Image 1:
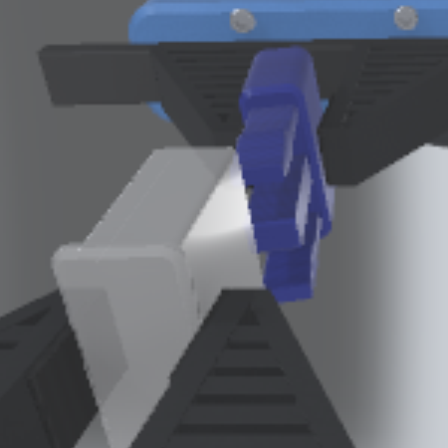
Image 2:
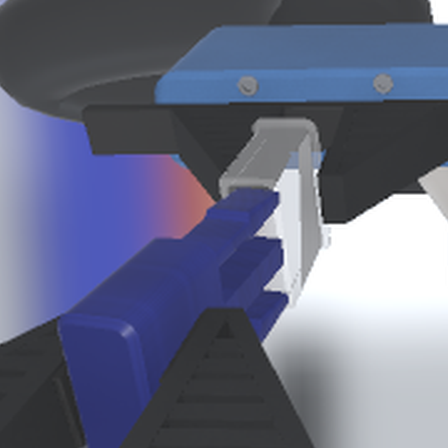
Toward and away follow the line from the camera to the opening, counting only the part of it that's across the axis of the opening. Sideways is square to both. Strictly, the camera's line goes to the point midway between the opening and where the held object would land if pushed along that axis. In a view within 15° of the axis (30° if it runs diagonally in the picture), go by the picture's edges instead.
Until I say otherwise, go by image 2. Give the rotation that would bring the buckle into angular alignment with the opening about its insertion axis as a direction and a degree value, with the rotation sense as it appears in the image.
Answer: anticlockwise 3 deg
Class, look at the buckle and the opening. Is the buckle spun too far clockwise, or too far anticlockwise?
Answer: clockwise
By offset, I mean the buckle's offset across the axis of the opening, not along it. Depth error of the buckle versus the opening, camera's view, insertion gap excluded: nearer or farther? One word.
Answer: nearer
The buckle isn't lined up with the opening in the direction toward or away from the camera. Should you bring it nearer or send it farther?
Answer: Farther
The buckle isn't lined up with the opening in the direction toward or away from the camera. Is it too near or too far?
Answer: Too near
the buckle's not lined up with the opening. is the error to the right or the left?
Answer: to the right
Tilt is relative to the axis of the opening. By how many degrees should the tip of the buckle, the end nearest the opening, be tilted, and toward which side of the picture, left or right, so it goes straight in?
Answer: 7° to the left
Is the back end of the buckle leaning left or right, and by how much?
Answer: Left, 7°
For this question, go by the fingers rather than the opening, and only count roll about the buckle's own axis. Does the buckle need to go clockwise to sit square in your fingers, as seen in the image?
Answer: No
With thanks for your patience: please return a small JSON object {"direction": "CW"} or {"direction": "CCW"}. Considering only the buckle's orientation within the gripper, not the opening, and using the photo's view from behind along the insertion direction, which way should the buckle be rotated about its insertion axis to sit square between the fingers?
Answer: {"direction": "CCW"}
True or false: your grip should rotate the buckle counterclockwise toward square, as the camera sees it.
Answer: True
